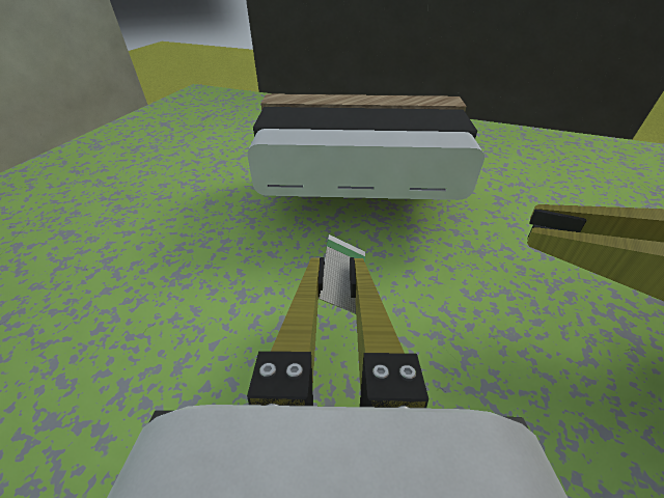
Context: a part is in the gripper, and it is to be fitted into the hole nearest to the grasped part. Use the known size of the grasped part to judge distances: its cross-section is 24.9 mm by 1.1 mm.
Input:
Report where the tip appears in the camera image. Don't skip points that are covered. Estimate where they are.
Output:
(347, 243)
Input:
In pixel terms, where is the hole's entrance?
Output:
(356, 187)
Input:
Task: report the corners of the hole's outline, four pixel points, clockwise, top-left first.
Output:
(338, 186), (374, 187), (374, 189), (338, 188)
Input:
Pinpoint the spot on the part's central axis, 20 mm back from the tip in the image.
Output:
(345, 268)
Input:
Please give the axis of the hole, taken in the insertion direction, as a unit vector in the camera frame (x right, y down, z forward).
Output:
[0.04, -0.68, 0.73]
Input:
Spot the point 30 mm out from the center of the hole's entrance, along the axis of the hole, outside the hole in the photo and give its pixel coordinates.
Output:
(356, 213)
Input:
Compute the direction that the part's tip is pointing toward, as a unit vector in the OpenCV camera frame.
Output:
[0.09, -0.67, 0.73]
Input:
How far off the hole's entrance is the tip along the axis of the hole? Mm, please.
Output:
57.0 mm
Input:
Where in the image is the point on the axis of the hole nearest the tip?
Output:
(357, 240)
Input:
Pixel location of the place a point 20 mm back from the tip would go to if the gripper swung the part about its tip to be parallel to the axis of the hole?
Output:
(346, 268)
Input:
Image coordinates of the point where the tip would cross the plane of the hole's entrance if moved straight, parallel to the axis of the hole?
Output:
(347, 190)
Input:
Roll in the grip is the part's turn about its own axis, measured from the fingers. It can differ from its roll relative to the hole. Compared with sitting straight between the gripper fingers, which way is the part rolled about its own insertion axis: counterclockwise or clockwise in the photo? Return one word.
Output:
clockwise
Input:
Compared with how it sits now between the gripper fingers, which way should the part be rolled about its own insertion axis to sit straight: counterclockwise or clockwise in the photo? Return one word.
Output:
counterclockwise
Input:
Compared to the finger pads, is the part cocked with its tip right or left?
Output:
right
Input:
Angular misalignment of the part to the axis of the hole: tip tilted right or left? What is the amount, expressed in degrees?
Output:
3 degrees right
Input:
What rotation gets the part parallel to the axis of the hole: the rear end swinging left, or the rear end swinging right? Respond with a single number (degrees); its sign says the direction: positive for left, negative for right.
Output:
-3
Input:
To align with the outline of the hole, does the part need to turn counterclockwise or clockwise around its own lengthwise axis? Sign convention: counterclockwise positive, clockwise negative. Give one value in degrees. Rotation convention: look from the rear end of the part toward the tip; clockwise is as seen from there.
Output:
29
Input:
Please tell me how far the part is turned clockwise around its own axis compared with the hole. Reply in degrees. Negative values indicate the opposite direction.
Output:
29
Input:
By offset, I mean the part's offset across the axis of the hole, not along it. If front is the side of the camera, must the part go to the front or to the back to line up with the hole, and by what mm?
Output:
To the front, 2.4 mm.
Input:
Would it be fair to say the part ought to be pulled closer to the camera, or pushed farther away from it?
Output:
pulled
